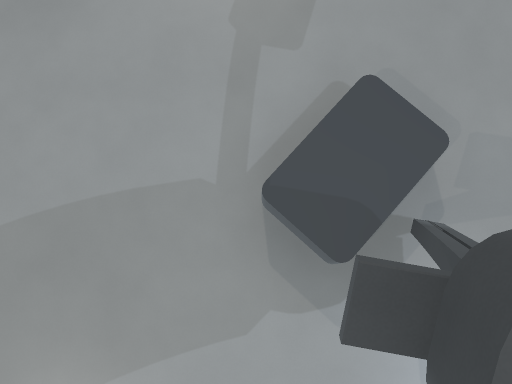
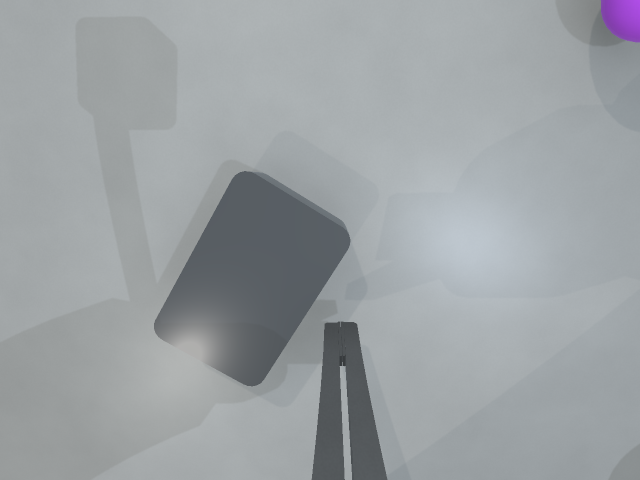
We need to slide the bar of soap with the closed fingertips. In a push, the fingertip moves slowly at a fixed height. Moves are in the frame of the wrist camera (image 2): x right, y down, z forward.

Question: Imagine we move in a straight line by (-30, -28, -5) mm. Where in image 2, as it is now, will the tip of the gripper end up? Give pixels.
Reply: (280, 272)

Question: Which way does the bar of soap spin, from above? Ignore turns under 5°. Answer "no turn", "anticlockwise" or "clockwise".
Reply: anticlockwise

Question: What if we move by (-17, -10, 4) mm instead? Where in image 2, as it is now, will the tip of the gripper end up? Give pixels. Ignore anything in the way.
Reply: (306, 304)
